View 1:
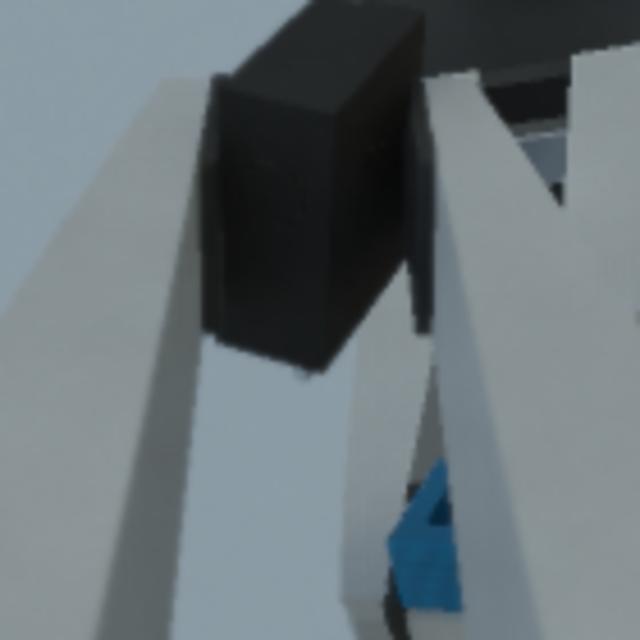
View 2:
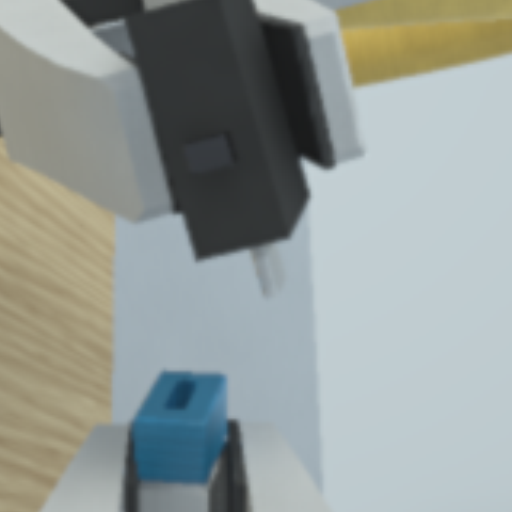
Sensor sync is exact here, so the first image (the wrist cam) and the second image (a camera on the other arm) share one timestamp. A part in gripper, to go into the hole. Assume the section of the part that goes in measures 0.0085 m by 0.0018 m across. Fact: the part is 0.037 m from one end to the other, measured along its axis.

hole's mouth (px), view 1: [453, 499]
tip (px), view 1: [315, 359]
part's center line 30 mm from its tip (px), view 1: [324, 112]
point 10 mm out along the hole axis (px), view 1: [435, 421]
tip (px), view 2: [275, 288]
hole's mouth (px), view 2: [181, 394]
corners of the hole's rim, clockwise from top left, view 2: [178, 379], [200, 380], [185, 410], [161, 409]
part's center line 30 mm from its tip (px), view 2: [207, 55]
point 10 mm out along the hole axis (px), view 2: [179, 324]
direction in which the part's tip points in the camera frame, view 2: [0.28, 0.96, -0.05]
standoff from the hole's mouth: 16.1 mm
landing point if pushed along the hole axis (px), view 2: [276, 405]
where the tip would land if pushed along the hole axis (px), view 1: [347, 483]
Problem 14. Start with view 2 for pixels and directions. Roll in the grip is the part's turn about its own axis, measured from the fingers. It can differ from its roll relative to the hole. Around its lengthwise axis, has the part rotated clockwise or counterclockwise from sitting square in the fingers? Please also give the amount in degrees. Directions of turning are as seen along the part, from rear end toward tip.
clockwise, 23°
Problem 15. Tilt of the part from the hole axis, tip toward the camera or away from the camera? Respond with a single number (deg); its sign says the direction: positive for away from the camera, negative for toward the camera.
-6
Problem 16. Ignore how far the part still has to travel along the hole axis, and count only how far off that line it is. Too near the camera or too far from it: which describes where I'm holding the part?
Too near the camera.
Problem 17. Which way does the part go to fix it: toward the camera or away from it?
Away from the camera, 3.9 mm.
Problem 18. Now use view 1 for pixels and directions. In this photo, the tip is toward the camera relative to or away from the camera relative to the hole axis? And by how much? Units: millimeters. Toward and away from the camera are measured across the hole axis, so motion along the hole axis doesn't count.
away, 7.6 mm
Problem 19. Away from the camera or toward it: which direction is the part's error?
Away from the camera.
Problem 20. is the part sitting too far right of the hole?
no
